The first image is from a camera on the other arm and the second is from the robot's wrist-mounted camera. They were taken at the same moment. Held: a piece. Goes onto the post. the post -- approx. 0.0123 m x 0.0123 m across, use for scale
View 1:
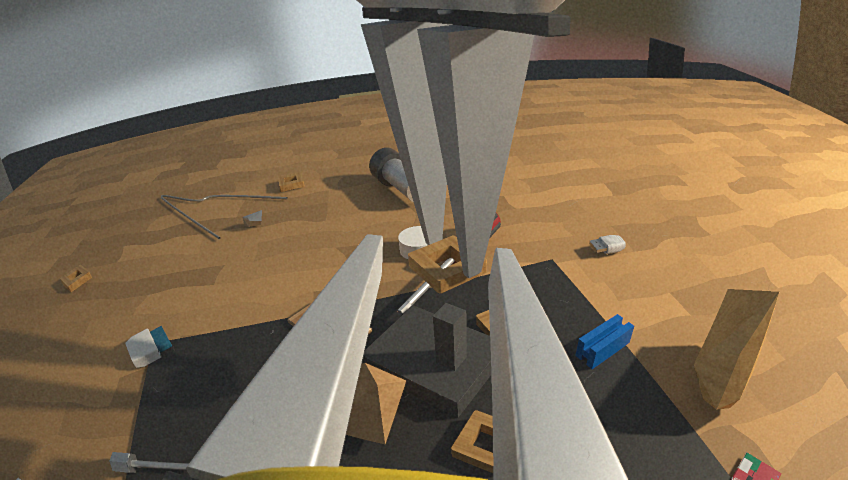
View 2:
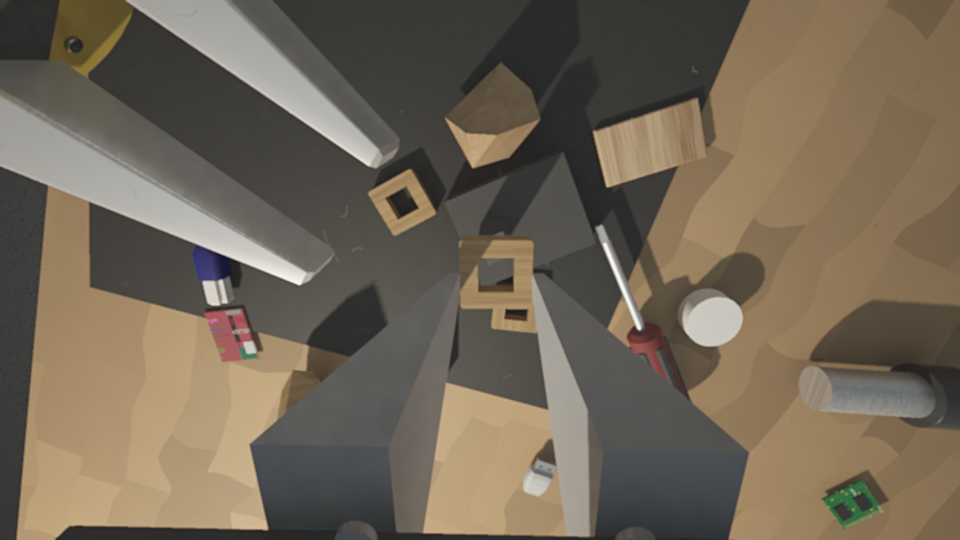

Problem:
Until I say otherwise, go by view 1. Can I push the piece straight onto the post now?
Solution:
Not yet. Twist the piece 23° anticlockwise, as seen from its tail end. Then slide it straight on.

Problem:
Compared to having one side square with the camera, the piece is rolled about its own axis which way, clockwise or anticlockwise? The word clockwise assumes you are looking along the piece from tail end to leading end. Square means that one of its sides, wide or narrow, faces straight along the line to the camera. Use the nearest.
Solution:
anticlockwise
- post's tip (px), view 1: (449, 313)
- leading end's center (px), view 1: (447, 269)
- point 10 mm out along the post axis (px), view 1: (448, 298)
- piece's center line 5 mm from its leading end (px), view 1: (447, 260)
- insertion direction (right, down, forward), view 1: [0.07, 0.84, 0.53]
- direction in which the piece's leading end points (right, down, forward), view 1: [0.07, 0.84, 0.53]
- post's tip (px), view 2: (495, 248)
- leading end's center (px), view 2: (496, 269)
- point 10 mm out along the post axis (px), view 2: (495, 255)
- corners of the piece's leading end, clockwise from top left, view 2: (460, 235), (531, 235), (529, 301), (462, 300)
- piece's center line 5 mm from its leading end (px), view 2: (496, 273)
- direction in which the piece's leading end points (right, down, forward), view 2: [0.03, -0.31, 0.95]
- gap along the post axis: 27.5 mm
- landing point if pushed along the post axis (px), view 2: (496, 248)
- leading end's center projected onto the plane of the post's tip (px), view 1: (449, 312)
